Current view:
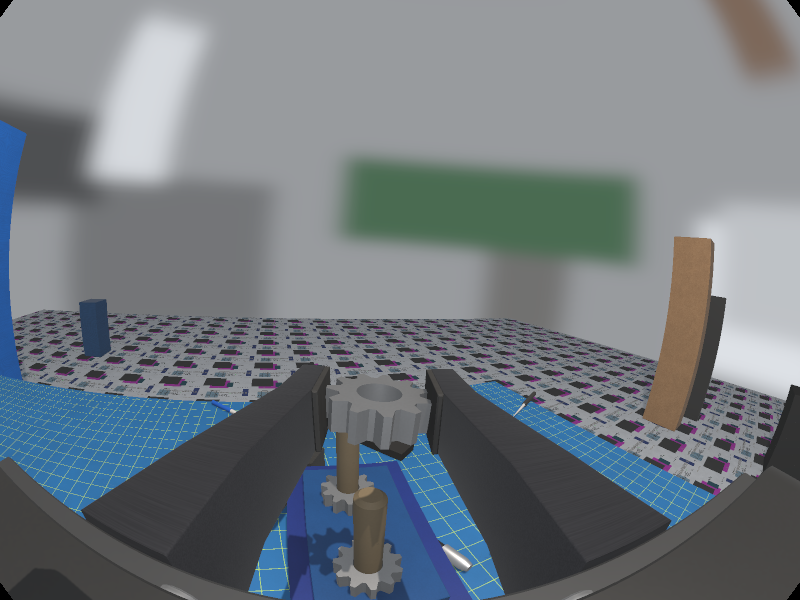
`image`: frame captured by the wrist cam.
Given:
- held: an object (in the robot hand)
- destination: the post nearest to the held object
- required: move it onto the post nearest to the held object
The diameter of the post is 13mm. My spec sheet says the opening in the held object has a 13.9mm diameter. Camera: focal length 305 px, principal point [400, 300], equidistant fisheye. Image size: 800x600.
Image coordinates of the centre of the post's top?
[370, 494]
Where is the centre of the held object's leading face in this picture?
[376, 421]
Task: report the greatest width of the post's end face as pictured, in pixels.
24 px
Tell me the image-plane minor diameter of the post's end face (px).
16 px
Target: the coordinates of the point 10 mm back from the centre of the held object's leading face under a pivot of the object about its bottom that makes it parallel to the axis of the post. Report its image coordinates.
[378, 393]
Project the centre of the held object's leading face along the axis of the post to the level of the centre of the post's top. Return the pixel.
[372, 498]
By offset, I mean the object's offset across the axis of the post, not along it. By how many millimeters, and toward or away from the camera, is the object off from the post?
2 mm toward the camera.
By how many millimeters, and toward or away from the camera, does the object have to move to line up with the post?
2 mm away from the camera.
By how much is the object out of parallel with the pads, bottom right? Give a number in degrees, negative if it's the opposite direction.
-4
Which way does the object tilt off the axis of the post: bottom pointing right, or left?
left
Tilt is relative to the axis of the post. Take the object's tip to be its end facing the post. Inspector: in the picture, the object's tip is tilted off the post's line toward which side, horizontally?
Left
